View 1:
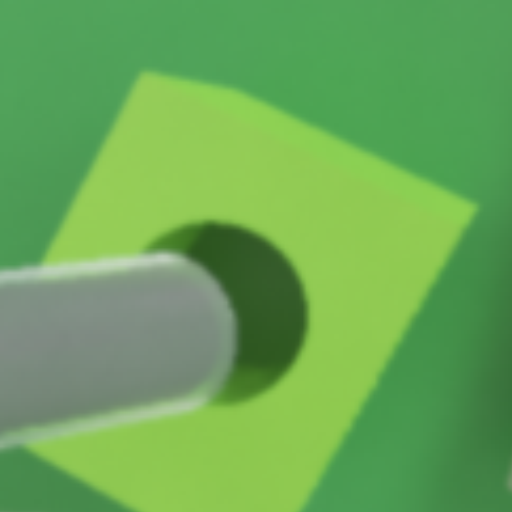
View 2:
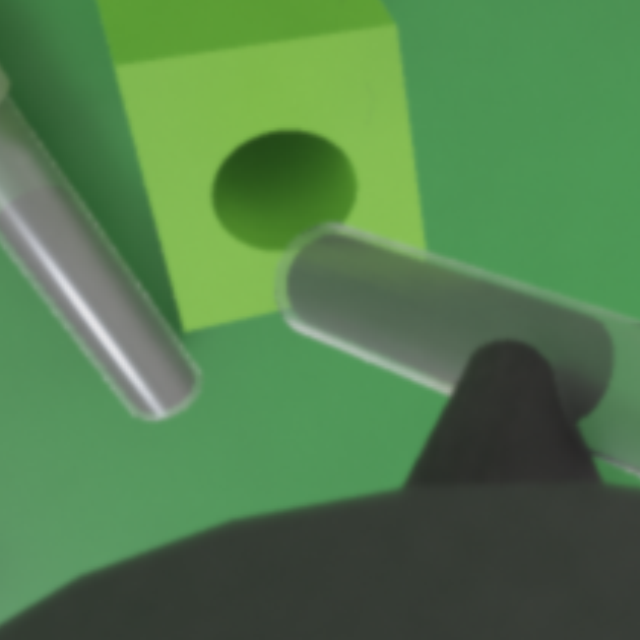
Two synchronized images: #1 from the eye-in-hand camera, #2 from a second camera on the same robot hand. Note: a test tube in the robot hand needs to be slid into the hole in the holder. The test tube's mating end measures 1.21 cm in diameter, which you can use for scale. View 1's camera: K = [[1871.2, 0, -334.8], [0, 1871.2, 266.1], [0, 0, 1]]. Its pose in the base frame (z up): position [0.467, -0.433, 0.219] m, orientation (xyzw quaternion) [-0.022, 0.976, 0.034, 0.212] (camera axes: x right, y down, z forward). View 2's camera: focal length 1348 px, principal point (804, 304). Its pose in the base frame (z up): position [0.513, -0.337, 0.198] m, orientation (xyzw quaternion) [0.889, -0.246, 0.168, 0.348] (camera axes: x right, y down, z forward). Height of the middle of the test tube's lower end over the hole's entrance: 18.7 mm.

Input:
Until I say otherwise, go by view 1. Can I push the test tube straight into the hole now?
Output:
No. Tilt the test tube's back end 26° right, pivoting on its tip. Then guide it straight in.
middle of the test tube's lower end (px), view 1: (173, 332)
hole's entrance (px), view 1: (210, 314)
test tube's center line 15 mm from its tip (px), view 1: (48, 351)
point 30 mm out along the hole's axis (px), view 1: (147, 348)
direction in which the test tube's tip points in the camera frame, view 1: [0.77, -0.07, 0.64]
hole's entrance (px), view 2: (286, 192)
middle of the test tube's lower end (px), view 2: (322, 278)
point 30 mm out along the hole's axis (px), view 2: (346, 336)
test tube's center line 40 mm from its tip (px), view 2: (573, 371)
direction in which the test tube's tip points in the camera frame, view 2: [-0.76, -0.22, 0.61]
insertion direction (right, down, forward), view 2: [-0.47, -0.54, 0.70]
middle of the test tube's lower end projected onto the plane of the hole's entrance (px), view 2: (287, 193)
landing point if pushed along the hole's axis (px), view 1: (210, 312)
